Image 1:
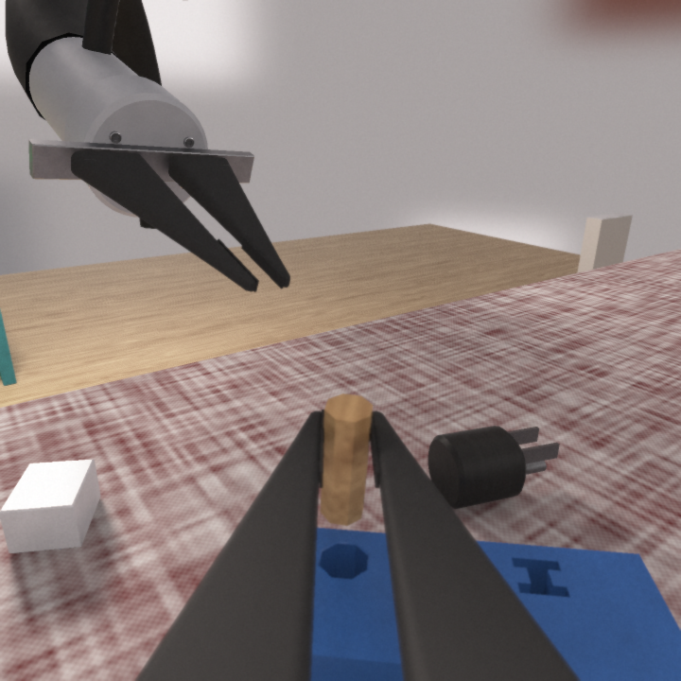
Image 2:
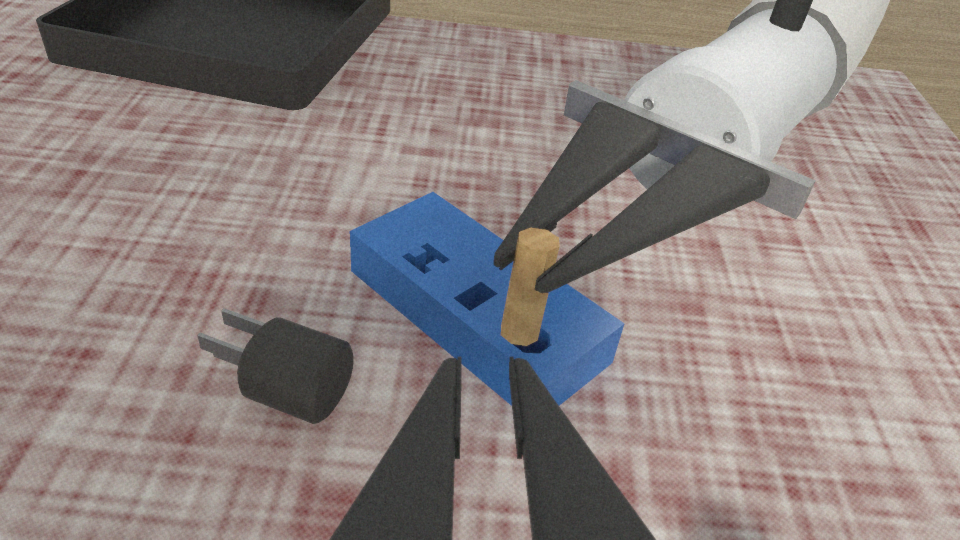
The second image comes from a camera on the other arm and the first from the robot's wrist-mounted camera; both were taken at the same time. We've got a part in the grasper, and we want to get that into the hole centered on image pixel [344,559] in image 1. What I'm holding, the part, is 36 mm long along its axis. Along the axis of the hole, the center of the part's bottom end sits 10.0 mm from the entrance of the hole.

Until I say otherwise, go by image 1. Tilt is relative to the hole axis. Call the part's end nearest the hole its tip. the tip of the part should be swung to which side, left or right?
right
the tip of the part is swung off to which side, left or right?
left
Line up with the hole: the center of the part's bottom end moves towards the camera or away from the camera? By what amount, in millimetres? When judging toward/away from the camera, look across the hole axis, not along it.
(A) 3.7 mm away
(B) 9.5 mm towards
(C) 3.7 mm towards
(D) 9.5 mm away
B
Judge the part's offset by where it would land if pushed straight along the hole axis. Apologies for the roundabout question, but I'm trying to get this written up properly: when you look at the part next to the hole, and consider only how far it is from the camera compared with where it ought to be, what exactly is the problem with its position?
It's too far from the camera
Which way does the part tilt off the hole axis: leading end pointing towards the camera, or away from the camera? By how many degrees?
7 deg away
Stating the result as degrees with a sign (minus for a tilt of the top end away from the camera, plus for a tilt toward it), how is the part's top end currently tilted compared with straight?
+7°
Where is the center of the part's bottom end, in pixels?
(342, 509)
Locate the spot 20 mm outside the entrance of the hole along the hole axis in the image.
(345, 501)
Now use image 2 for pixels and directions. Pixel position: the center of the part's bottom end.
(519, 332)
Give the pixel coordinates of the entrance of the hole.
(530, 337)
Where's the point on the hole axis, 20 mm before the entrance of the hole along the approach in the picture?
(538, 295)
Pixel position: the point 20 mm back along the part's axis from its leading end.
(529, 283)
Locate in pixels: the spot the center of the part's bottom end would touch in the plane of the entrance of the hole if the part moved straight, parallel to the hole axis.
(515, 353)
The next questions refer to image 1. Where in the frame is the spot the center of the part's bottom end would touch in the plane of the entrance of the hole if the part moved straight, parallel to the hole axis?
(341, 536)
